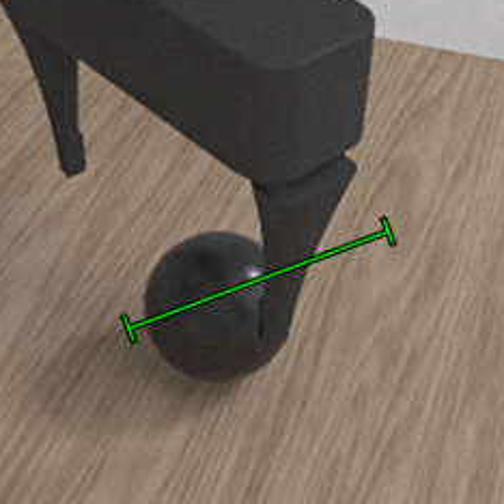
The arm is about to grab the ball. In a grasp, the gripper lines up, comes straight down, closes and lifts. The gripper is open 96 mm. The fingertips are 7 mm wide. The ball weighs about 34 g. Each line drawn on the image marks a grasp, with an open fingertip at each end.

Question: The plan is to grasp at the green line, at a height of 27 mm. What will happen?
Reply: It's held firmly, and lifts cleanly.
